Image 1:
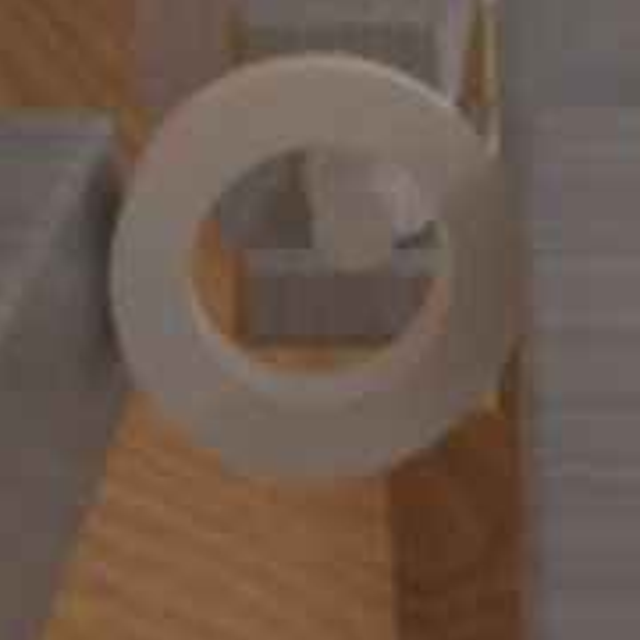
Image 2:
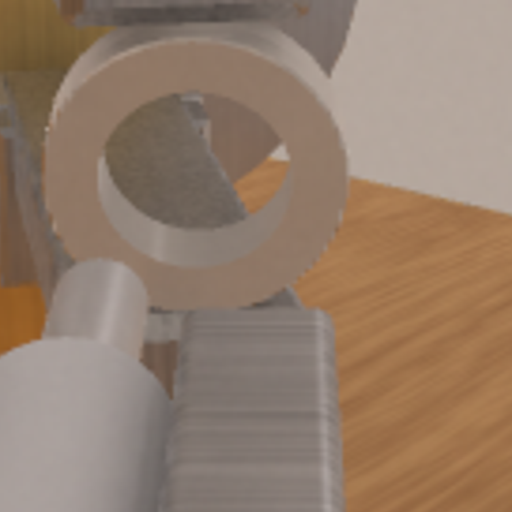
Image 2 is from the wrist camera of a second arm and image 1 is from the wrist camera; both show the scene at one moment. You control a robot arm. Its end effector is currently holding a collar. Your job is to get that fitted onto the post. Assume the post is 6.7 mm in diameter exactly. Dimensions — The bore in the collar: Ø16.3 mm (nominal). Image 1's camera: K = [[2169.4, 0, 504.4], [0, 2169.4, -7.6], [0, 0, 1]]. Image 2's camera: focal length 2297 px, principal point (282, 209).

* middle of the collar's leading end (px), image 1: (314, 250)
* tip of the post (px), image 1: (354, 230)
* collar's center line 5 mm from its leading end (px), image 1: (319, 268)
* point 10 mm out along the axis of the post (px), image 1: (344, 258)
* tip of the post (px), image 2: (101, 303)
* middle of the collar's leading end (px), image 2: (194, 181)
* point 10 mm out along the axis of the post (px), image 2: (111, 259)
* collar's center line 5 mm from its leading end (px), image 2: (196, 156)
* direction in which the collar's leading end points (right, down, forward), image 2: [0.00, 0.44, -0.90]
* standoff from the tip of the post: 31.8 mm
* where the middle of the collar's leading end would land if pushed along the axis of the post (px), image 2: (178, 306)
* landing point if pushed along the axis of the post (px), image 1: (352, 163)
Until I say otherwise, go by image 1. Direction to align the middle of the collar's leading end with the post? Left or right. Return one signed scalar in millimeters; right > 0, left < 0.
0.2
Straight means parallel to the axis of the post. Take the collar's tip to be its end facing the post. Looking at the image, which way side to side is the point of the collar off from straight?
Left
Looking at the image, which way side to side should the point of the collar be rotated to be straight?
Right
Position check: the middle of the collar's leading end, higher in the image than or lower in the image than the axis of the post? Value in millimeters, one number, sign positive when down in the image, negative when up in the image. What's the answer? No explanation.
-5.4
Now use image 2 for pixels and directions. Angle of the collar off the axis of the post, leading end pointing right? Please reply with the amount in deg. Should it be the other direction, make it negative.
2
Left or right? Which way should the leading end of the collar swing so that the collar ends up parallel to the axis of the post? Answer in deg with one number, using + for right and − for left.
-2
